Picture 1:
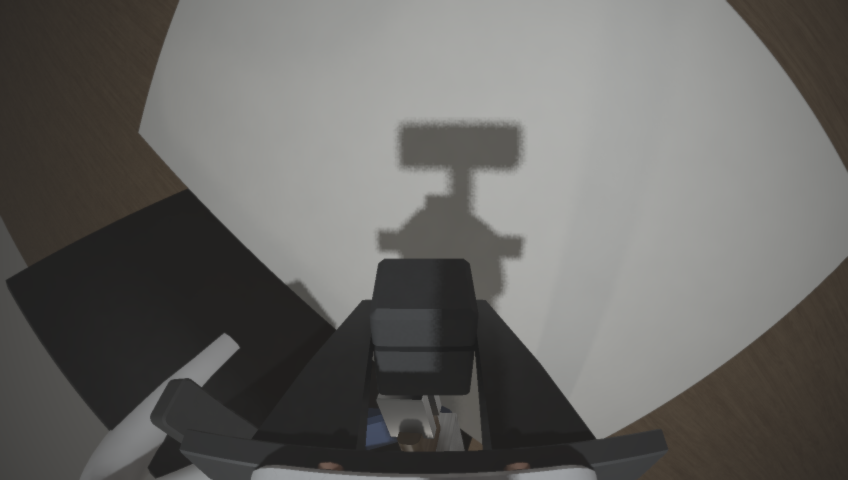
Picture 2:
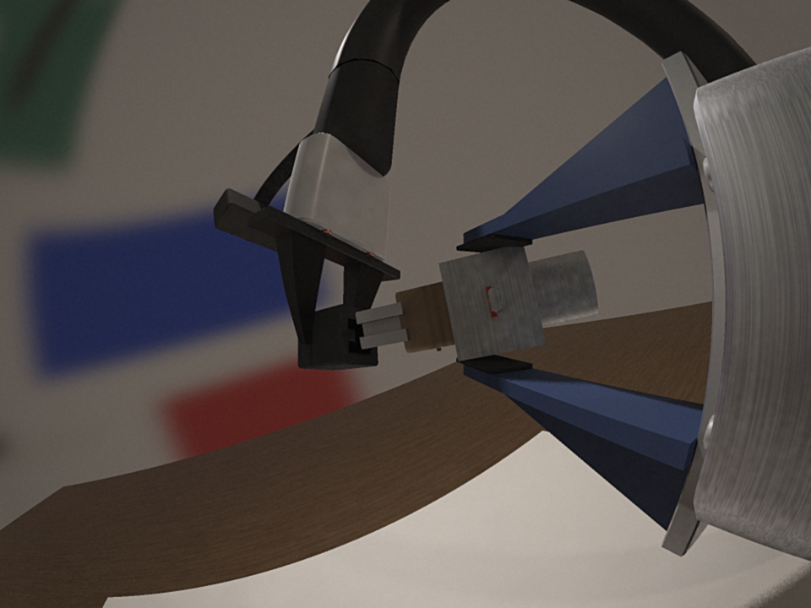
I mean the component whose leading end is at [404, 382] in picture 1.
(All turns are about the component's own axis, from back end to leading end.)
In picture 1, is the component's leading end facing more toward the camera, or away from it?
toward
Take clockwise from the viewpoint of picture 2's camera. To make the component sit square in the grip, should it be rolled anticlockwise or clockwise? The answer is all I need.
anticlockwise
